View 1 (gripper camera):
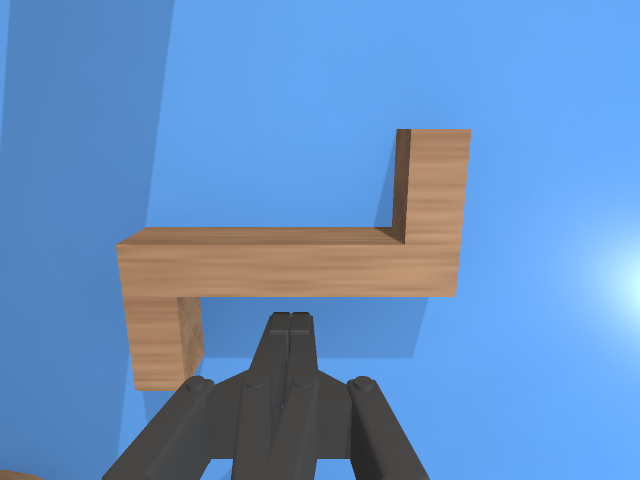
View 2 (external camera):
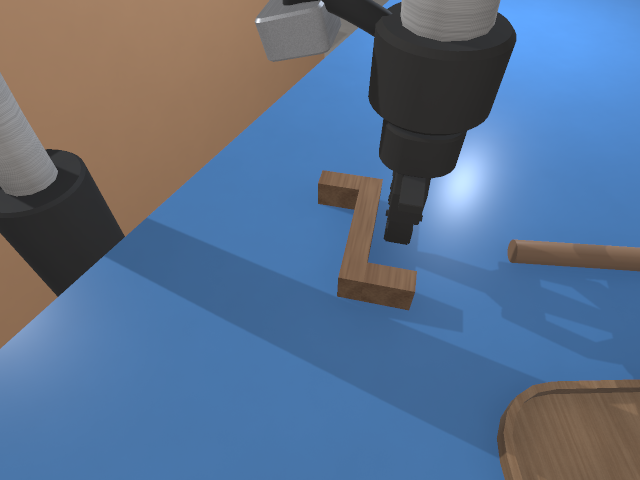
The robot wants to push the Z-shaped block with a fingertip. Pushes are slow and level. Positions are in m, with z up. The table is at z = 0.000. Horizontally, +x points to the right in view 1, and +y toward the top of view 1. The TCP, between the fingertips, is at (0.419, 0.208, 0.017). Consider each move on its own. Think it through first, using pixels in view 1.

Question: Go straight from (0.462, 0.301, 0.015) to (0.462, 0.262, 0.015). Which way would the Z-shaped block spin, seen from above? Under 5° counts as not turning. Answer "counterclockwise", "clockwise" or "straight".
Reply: Center of mass: (291, 259)
Path: (427, 59) to (419, 187)
Looking along the push, its line passes 0.043 m left of the center of mass.
Pushing on the left turns it clockwise.
Answer: clockwise

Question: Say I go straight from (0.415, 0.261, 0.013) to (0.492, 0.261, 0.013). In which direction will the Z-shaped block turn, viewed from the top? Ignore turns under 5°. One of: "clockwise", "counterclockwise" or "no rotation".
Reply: Center of mass: (291, 259)
Path: (279, 188) to (507, 188)
Looking along the push, its line passes 0.026 m left of the center of mass.
Pushing on the left turns it clockwise.
Answer: clockwise

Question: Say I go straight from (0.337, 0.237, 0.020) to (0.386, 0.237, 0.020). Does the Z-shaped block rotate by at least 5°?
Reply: Center of mass: (291, 259)
Path: (47, 262) to (191, 262)
Looking along the push, its line passes 0.002 m left of the center of mass.
That leaves almost no lever to turn it.
Answer: No.

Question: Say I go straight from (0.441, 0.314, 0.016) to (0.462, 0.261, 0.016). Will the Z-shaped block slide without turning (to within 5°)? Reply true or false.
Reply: Center of mass: (291, 259)
Path: (360, 10) to (421, 189)
Looking along the push, its line passes 0.050 m left of the center of mass.
Pushing on the left turns it clockwise.
Answer: false

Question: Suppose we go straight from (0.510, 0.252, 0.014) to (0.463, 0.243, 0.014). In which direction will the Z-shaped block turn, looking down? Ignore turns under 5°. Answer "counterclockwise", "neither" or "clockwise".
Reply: Center of mass: (291, 259)
Path: (557, 215) to (420, 239)
The line of the push goes through the center of mass.
That leaves almost no lever to turn it.
Answer: neither

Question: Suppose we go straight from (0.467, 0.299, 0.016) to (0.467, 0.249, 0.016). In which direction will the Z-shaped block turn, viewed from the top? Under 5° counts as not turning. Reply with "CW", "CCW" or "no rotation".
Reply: Center of mass: (291, 259)
Path: (445, 65) to (433, 224)
Looking along the push, its line passes 0.049 m left of the center of mass.
Pushing on the left turns it clockwise.
Answer: CW

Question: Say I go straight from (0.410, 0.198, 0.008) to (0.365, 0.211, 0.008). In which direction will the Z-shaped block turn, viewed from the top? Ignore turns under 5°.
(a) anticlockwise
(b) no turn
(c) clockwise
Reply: Center of mass: (291, 259)
Path: (270, 349) to (153, 318)
Looking along the push, its line passes 0.039 m left of the center of mass.
Pushing on the left turns it clockwise.
Answer: c

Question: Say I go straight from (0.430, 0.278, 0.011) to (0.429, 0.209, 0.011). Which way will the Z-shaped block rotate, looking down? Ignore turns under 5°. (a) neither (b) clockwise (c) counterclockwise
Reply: Center of mass: (291, 259)
Path: (322, 135) to (321, 325)
Looking along the push, its line passes 0.011 m left of the center of mass.
Pushing on the left turns it clockwise.
Answer: b
